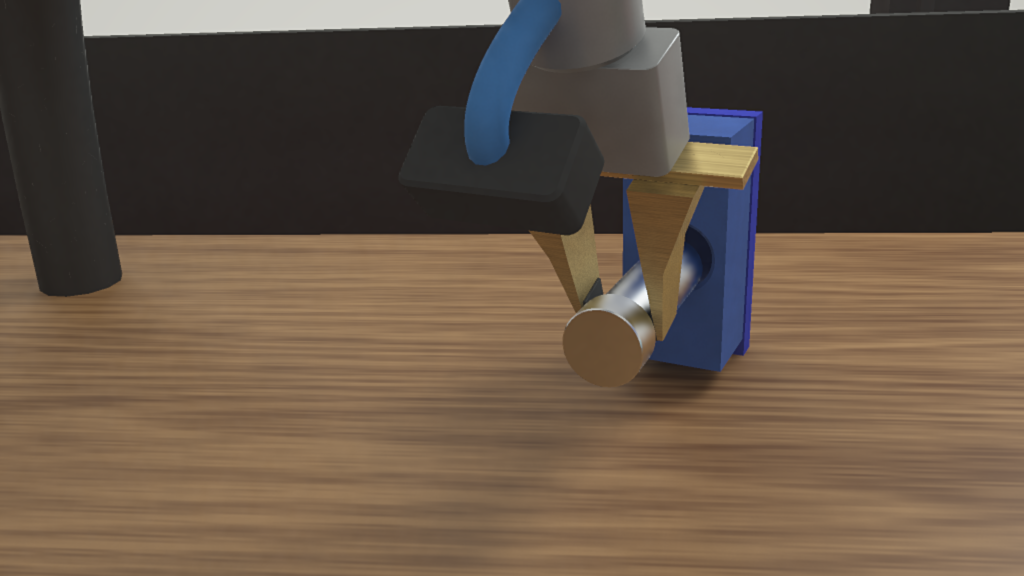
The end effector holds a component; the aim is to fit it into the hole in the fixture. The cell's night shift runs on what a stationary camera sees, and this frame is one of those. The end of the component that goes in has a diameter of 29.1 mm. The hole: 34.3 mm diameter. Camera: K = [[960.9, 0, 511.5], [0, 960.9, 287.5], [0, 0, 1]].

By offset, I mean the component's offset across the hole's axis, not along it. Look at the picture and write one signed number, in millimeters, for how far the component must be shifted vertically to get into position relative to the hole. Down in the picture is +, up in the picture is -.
-2.9 mm

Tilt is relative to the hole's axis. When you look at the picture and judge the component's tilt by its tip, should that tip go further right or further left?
The tip should go further right.
